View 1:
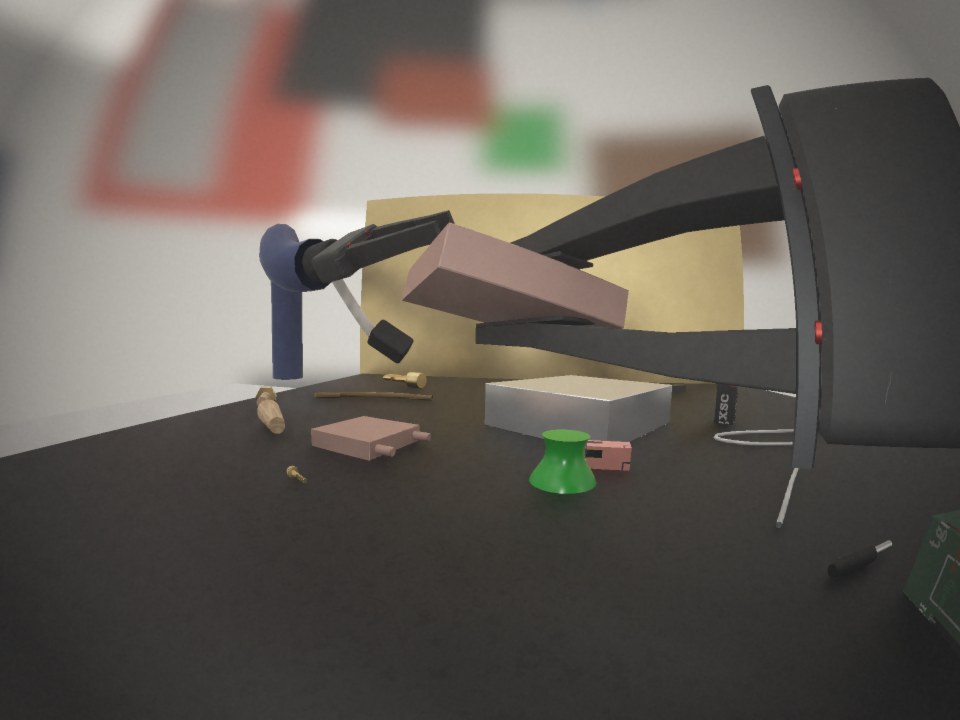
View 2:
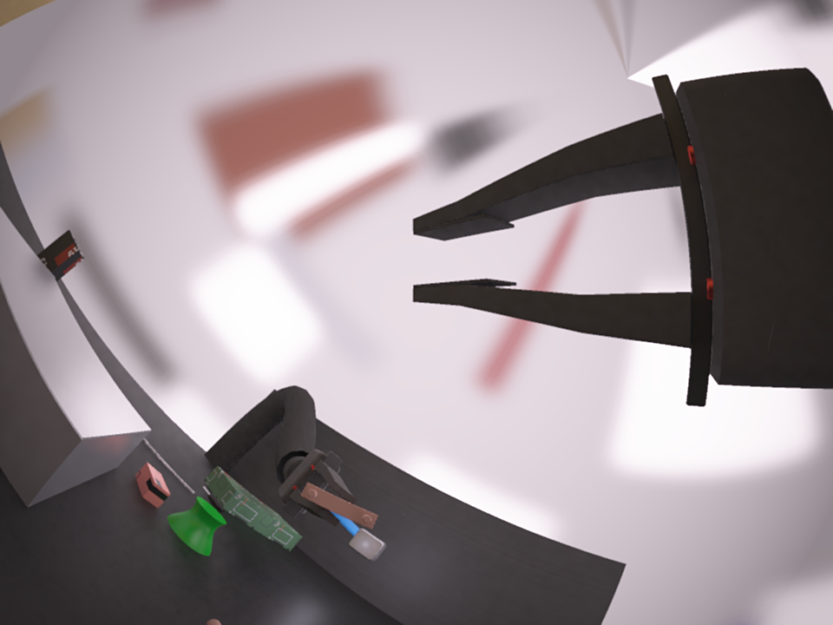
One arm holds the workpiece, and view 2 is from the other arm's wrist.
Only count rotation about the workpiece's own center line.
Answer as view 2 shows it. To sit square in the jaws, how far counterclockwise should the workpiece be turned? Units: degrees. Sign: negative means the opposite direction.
-13
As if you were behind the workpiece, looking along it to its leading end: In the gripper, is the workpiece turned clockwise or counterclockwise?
clockwise
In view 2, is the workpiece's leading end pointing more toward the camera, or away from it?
toward
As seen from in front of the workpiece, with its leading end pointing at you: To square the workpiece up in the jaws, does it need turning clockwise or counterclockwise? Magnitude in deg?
13° clockwise
